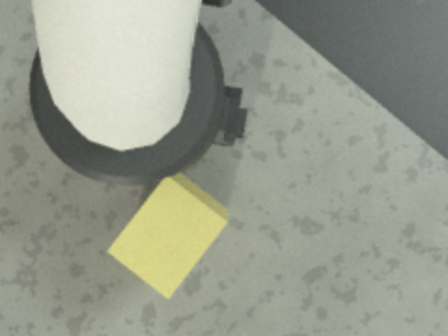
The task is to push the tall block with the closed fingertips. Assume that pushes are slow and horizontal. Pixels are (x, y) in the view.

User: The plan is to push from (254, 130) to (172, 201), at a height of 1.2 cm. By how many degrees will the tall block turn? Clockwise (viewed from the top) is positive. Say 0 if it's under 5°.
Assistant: -29
